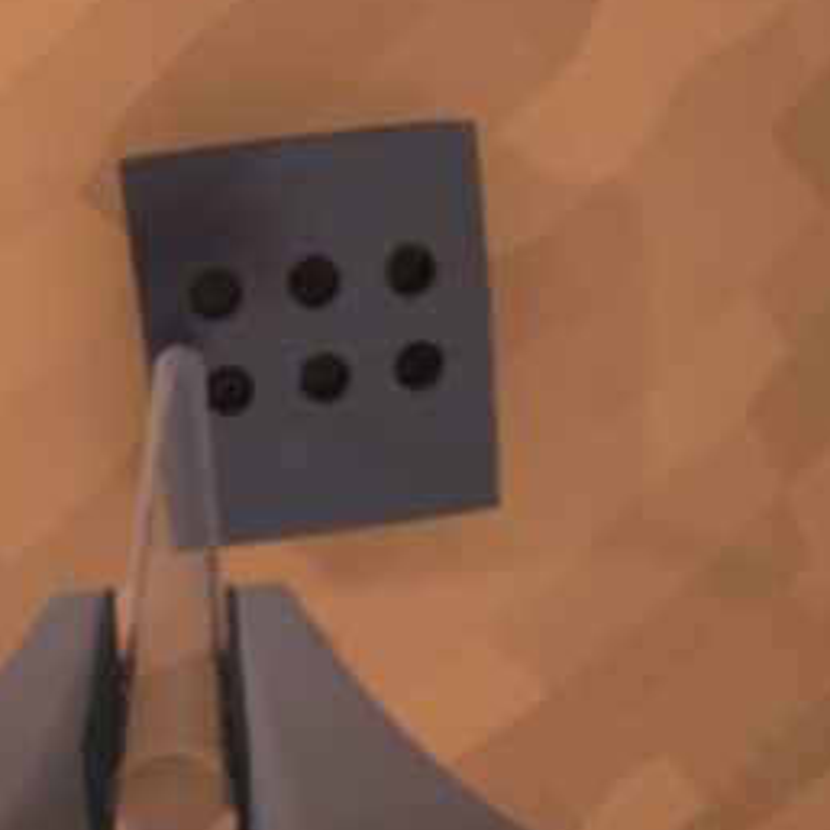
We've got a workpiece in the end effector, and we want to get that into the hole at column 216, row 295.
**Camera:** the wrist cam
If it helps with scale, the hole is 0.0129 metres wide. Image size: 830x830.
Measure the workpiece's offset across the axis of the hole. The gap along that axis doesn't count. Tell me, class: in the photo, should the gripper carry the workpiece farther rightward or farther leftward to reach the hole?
It should carry it farther rightward.
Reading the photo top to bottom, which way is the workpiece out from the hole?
Toward the bottom
